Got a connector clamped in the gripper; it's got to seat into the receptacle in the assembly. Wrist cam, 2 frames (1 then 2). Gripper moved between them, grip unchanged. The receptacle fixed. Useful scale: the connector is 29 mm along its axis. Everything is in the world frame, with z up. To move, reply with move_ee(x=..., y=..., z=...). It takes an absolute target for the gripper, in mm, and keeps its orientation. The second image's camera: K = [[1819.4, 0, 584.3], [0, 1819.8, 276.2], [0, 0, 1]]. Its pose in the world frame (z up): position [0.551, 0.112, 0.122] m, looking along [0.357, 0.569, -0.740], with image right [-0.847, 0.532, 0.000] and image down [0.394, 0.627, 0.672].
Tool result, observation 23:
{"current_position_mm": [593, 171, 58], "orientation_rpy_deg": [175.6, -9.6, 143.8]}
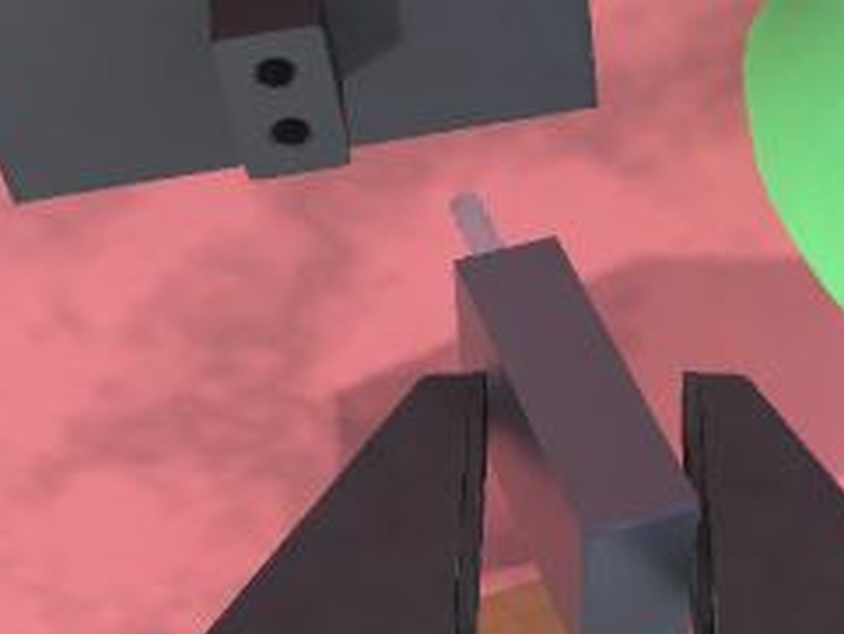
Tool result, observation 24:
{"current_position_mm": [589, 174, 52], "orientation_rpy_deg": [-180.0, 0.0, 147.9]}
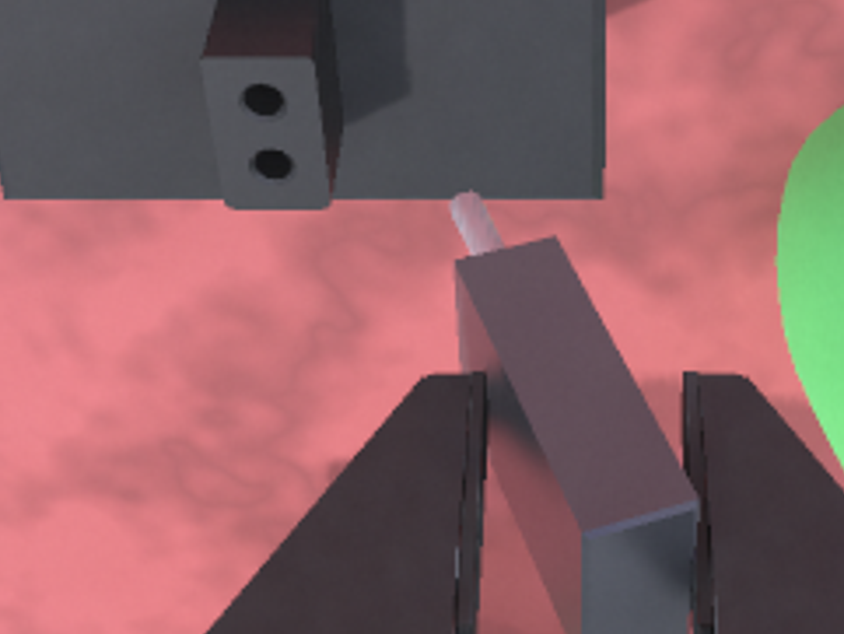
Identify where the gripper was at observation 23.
[593, 171, 58]
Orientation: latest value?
[-180.0, 0.0, 147.9]
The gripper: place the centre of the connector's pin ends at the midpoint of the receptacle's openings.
move_ee(x=598, y=165, z=45)
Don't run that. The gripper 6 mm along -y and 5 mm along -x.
move_ee(x=584, y=168, z=52)
